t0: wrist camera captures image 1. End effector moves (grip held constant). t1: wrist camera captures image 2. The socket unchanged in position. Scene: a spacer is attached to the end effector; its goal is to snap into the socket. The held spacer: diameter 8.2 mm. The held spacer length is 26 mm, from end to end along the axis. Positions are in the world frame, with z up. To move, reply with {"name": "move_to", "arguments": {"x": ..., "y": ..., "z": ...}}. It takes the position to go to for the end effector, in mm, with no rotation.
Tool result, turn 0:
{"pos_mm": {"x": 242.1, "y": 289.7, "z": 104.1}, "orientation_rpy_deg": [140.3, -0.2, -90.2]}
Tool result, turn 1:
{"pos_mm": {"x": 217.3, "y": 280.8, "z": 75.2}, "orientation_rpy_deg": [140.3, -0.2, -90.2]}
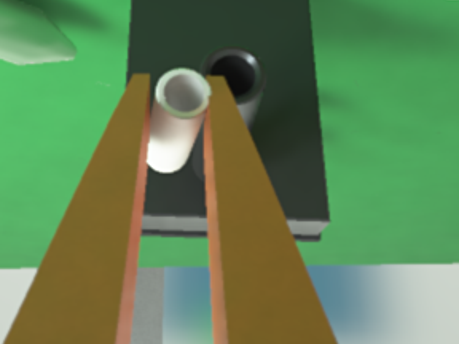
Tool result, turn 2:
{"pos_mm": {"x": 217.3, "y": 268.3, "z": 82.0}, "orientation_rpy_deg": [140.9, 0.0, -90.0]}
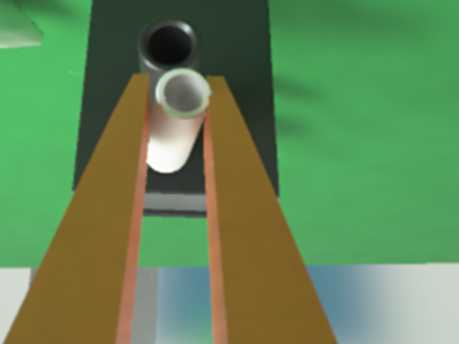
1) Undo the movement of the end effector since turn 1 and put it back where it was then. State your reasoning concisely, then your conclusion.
Now at {"x": 217.3, "y": 268.3, "z": 82.0}
Move by {"x": 0.0, "y": 12.5, "z": -6.8}
x: 217.3 + 0.0 = 217.3
y: 268.3 + 12.5 = 280.8
z: 82.0 - 6.8 = 75.2
Final answer: {"name": "move_to", "arguments": {"x": 217.3, "y": 280.8, "z": 75.2}}

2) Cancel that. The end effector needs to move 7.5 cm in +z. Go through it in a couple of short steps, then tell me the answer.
Now at {"x": 217.3, "y": 268.3, "z": 82.0}
Move by {"x": 0.0, "y": 0.0, "z": 75.0}
x: 217.3 + 0.0 = 217.3
y: 268.3 + 0.0 = 268.3
z: 82.0 + 75.0 = 157.0
Final answer: {"name": "move_to", "arguments": {"x": 217.3, "y": 268.3, "z": 157.0}}

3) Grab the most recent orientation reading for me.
[140.9, 0.0, -90.0]
